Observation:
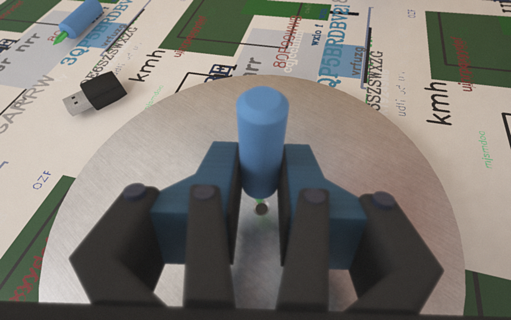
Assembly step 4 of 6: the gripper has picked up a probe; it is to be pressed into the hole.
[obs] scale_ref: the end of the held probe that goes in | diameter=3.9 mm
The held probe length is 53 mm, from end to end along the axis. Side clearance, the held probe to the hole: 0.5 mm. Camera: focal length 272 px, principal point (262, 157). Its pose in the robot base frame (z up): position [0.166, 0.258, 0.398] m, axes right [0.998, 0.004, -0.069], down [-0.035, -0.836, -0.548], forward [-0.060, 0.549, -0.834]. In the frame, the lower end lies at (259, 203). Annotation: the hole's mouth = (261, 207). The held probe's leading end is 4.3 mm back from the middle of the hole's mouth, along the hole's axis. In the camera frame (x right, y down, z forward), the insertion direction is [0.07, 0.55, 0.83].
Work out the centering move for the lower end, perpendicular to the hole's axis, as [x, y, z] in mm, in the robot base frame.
[0.6, 0.3, 0.0]
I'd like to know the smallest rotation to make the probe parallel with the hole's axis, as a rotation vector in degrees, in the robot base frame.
[2, -5, 0]
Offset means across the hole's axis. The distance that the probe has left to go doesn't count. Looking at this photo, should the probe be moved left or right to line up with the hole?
It should be moved right.
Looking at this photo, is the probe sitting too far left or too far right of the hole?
It's sitting too far left.
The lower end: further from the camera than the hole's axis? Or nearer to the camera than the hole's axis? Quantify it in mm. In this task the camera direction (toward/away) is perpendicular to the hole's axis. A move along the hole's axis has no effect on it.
0 mm
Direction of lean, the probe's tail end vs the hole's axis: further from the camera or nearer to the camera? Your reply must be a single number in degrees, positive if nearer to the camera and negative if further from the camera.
-1.0
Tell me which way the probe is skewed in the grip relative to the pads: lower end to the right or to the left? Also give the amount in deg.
0.0°
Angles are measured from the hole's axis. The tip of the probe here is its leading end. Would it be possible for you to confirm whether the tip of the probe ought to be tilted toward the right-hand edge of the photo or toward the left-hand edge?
It ought to be tilted toward the right-hand edge.
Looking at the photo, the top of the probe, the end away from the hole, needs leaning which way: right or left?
left
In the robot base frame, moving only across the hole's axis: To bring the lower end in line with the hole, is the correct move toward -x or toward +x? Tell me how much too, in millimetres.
+x, 1 mm
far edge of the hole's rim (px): (260, 202)
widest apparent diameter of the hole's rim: 12 px
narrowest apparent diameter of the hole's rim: 11 px
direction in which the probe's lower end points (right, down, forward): [-0.02, 0.58, 0.82]
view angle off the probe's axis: 25.7°
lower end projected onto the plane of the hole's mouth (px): (260, 208)
